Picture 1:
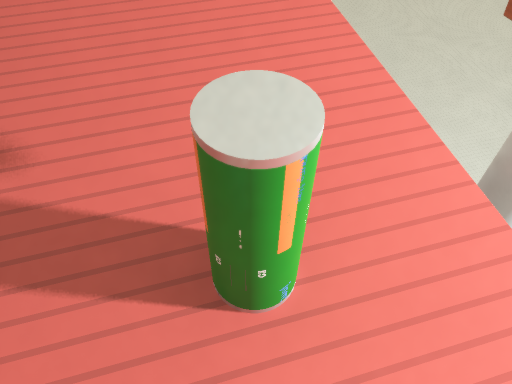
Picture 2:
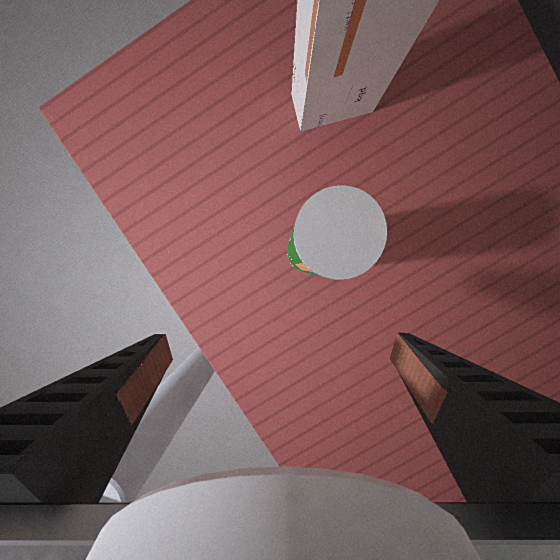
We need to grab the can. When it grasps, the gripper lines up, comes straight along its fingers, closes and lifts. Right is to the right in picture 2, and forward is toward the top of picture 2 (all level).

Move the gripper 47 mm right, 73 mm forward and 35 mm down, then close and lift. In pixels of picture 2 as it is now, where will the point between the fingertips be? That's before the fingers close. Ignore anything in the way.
(356, 211)

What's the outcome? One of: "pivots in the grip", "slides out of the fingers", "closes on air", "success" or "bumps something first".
success

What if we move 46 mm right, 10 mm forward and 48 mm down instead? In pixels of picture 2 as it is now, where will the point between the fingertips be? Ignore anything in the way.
(344, 305)

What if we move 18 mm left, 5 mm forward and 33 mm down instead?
(253, 319)

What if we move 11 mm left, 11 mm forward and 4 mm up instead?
(256, 326)

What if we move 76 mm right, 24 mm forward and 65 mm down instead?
(377, 285)
